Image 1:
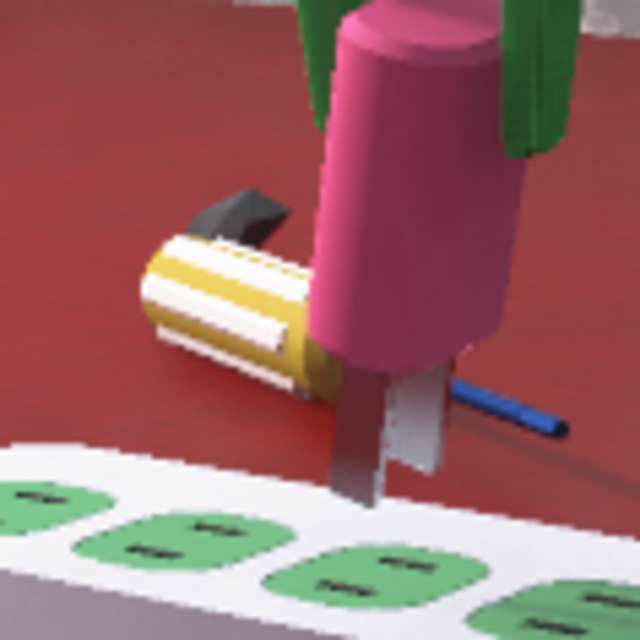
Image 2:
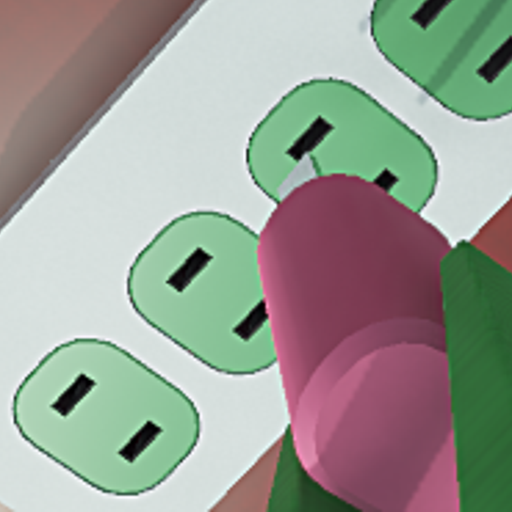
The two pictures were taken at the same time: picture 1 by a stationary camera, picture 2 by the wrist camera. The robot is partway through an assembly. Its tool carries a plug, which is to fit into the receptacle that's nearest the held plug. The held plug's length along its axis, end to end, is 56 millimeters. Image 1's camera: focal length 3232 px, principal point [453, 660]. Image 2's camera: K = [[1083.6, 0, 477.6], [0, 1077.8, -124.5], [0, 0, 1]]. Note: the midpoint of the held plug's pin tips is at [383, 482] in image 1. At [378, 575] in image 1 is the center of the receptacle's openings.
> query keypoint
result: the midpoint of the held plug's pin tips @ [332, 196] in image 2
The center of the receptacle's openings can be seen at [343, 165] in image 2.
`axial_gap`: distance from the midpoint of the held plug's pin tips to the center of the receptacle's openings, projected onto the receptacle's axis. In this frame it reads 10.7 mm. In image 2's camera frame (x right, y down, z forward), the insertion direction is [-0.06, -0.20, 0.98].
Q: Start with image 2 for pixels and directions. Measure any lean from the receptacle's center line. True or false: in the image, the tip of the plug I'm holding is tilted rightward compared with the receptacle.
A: False
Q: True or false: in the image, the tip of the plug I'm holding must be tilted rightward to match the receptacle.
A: True
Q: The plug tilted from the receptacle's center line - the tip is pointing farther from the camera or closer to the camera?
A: Farther
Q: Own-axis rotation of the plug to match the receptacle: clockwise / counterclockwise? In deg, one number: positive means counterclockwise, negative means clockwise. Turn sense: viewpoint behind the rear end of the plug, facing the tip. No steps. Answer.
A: -1
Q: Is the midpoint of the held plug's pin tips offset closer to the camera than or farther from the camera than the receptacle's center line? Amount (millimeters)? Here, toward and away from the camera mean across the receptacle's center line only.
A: Closer, 1 mm
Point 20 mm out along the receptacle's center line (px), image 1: [378, 404]
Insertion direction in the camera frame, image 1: [-0.01, 0.96, 0.29]
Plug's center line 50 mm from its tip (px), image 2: [418, 408]
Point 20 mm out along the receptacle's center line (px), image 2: [332, 237]
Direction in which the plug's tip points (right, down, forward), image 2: [-0.29, -0.11, 0.95]
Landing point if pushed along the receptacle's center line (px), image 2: [338, 161]
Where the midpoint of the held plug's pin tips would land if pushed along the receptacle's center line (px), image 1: [383, 574]
